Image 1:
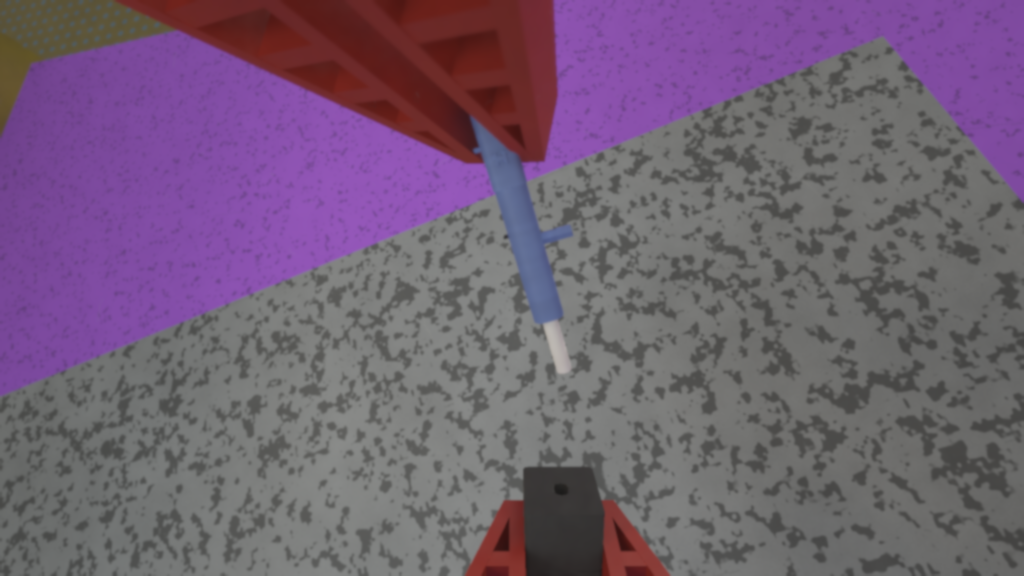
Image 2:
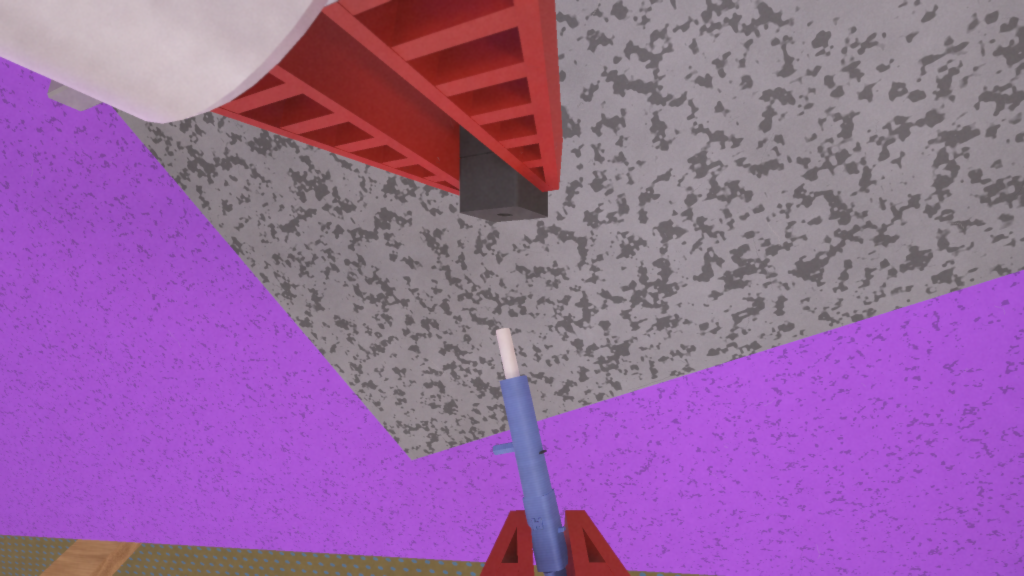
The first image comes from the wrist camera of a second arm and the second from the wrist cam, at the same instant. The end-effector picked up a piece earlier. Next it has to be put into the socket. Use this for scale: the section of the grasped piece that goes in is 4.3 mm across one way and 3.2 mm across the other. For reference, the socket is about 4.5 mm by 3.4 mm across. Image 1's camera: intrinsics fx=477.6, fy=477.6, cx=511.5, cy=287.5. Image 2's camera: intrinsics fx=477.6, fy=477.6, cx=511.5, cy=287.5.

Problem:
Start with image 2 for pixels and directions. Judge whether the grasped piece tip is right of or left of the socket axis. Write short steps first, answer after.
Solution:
Leading end at (502, 329), socket at (505, 215)
Gap along the axis ≈ 30.0 mm
Pushed straight in, it lands at (502, 214)
Its miss has a component of 2.6 px left
Scale that way ≈ 3.82 px/mm
Offset = 2.6 / 3.82 = 0.7 mm
=> left
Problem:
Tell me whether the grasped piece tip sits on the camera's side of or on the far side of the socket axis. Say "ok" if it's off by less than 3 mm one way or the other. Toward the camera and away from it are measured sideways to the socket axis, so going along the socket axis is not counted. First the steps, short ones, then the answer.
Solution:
Image 2: leading end at (502, 329), socket at (505, 215)
Image 1: leading end at (564, 369), socket at (561, 488)
Let g be the gap along the axis, d the offset away from image 2's camera, and s the offset to the right in image 2
s ≈ -0.7 mm
In image 2 it looks 29.4 mm out along the axis: 0.99 g + 0.17 d = 29.4
In image 1 it looks 0.1 mm across the axis (right is positive): 0.4 d - 0.92 s = 0.1
Solving: g = 29.9 mm, d = -1.4 mm
=> ok
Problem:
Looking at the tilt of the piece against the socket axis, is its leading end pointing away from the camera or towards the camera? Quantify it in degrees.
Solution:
12 degrees away
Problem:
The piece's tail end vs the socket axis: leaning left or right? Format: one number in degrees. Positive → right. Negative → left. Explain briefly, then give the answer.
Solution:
Leading end at (502, 329)
50 mm back along its center line: (547, 535)
If it were straight, that would be at (502, 524)
The difference has a component of 42.6 px right
At about 4.05 px/mm, that's 42.6 / 4.05 = 10.5 mm
Its tail end leans asin(10.5 / 50) = 12° that way, so its leading end points left
=> 12
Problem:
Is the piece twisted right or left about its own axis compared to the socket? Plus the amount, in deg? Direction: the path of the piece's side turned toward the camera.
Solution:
4 degrees right
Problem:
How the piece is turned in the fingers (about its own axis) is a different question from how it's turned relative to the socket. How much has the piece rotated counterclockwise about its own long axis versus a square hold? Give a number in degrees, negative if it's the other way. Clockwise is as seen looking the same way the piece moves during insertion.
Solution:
28
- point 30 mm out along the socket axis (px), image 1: (563, 366)
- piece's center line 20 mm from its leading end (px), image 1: (539, 284)
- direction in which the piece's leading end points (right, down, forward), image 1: [0.29, 0.92, 0.26]
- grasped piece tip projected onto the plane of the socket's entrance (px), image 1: (561, 492)
